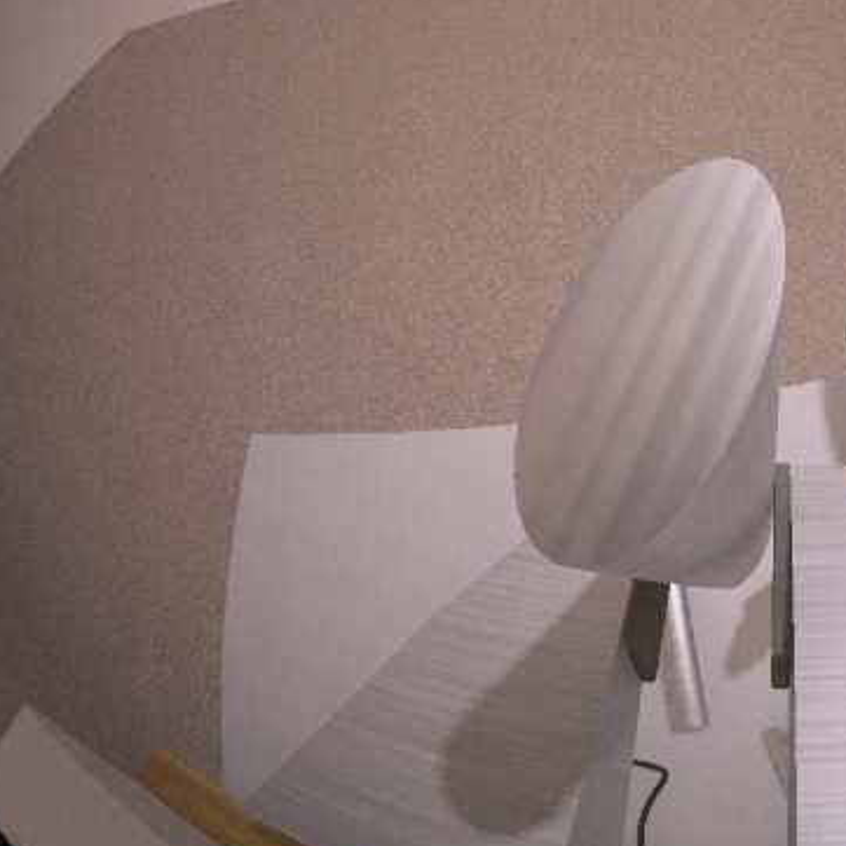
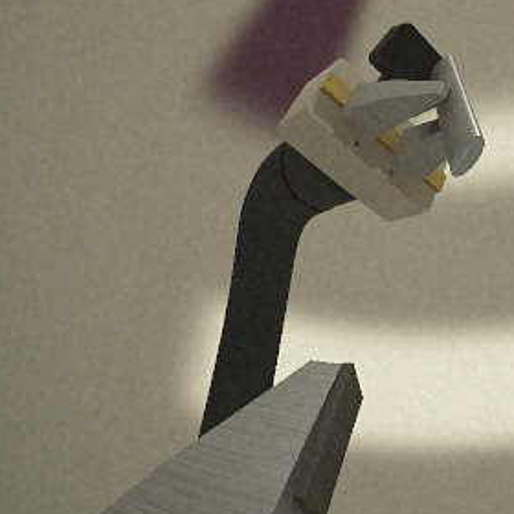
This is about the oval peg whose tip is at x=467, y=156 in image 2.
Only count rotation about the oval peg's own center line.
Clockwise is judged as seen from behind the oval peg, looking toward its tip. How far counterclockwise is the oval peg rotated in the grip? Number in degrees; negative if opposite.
-17.7
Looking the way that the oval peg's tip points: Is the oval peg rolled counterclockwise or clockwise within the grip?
clockwise
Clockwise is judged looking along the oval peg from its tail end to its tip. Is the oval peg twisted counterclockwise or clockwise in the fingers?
clockwise
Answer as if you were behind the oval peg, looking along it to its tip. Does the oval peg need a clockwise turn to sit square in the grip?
no
